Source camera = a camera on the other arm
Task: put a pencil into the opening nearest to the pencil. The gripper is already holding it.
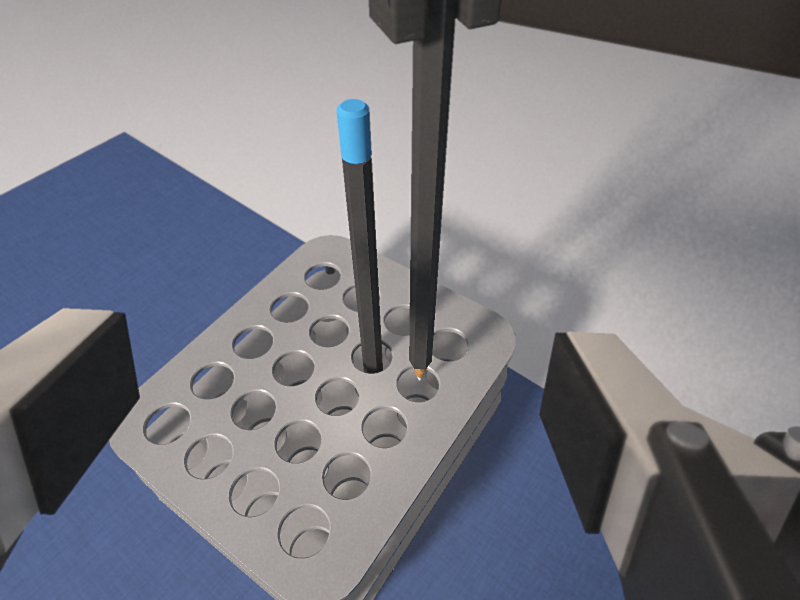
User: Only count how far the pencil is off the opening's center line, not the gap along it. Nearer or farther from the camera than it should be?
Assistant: nearer
